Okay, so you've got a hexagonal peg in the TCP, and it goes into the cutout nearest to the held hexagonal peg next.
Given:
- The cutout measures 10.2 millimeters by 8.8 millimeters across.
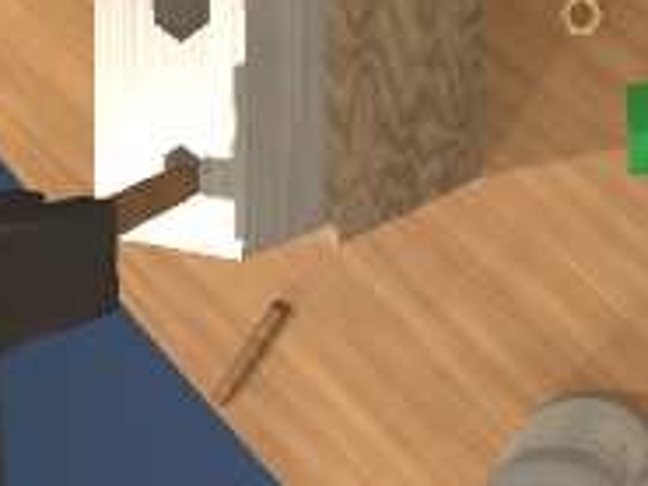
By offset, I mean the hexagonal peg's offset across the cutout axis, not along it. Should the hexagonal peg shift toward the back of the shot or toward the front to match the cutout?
Toward the back

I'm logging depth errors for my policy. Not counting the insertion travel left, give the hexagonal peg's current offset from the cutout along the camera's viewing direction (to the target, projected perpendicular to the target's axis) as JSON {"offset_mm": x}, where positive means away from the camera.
{"offset_mm": -3}

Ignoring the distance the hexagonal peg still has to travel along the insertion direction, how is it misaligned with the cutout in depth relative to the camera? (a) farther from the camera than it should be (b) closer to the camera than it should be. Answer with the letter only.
b

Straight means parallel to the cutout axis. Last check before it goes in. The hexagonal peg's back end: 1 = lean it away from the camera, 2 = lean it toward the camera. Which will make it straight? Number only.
2

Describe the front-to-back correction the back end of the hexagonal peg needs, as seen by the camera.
Leaning toward the camera

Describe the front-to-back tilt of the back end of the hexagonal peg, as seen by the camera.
Leaning away from the camera

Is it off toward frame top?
No

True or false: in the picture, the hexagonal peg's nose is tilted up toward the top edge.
True
